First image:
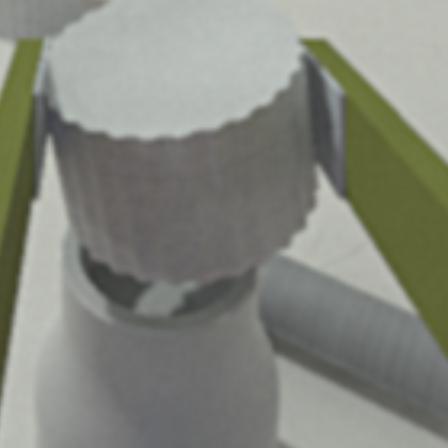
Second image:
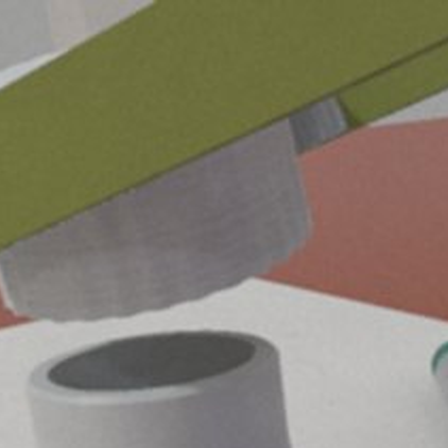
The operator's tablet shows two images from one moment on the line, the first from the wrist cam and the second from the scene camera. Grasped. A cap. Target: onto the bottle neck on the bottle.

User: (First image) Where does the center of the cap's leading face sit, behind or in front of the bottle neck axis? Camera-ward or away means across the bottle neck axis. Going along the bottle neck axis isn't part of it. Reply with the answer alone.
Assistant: Behind
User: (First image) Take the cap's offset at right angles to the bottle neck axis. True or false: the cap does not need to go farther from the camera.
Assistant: True
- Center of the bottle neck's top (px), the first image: [159, 248]
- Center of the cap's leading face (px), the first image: [190, 185]
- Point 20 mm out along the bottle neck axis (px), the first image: [162, 149]
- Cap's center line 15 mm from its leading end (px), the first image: [177, 108]
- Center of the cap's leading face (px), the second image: [159, 259]
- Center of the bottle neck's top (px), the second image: [152, 361]
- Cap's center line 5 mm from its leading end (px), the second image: [149, 222]
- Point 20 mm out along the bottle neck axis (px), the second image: [130, 209]
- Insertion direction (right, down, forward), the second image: [0.08, 0.93, 0.35]
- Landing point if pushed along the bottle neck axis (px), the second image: [172, 351]
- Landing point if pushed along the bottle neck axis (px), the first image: [187, 245]
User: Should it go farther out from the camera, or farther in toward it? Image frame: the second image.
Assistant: Farther in toward the camera, 3.9 mm.
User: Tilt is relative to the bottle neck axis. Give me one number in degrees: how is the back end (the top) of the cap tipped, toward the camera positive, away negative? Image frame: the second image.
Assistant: +6°
